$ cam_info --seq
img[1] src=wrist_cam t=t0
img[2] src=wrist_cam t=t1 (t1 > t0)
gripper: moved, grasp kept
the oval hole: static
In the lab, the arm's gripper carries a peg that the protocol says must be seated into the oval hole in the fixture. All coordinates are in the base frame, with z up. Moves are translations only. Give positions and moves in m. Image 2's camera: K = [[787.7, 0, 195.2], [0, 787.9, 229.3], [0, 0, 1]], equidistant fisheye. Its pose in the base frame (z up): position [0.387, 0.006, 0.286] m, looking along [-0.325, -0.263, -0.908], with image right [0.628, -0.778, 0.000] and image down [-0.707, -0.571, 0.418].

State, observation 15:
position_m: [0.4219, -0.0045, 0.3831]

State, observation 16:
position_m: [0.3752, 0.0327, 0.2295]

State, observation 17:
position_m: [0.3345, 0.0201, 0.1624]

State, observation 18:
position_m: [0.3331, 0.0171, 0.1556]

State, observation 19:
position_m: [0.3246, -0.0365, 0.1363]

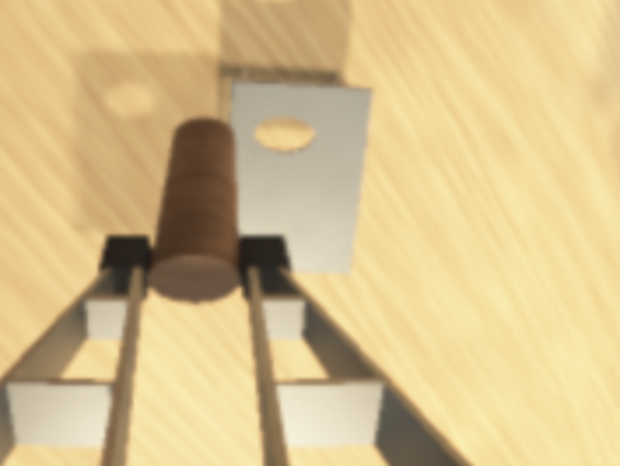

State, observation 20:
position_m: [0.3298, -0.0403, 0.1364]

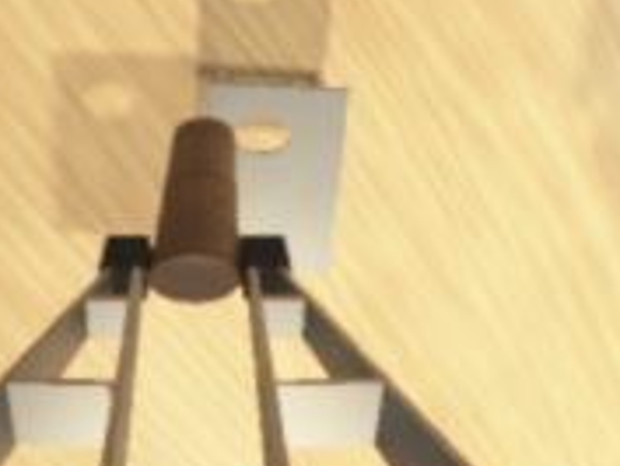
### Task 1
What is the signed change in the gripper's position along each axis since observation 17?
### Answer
[-0.0047, -0.0604, -0.0260]
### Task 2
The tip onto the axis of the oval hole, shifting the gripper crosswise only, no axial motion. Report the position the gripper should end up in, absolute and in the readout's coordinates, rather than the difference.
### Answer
[0.3357, -0.0598, 0.1364]
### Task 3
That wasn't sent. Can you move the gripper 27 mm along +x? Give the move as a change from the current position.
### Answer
[0.0270, 0.0000, 0.0000]
